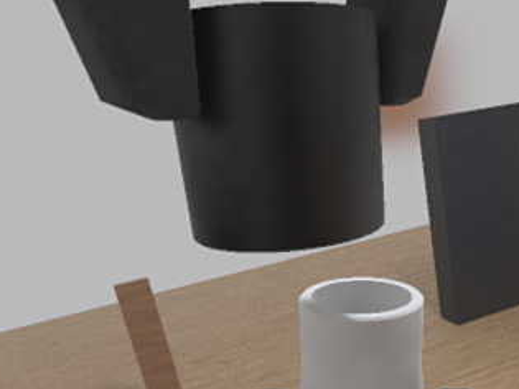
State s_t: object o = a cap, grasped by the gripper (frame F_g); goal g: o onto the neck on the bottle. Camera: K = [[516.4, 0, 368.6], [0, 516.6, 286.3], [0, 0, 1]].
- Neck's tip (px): [361, 295]
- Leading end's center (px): [291, 227]
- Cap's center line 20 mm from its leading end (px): [273, 59]
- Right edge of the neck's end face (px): [422, 294]
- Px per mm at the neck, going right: 6.7
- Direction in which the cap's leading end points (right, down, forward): [0.05, 0.94, 0.34]
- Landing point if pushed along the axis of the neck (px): [295, 310]
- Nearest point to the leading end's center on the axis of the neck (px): [361, 218]
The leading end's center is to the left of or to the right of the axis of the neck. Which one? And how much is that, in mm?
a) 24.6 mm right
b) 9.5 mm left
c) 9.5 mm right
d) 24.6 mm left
b
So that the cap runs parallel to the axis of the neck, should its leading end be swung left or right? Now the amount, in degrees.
Left, 3°
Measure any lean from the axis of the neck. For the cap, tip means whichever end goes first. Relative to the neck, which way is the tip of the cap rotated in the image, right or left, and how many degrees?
Right, 3 degrees
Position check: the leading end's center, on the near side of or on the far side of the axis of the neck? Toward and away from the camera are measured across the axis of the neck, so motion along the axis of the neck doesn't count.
Near side
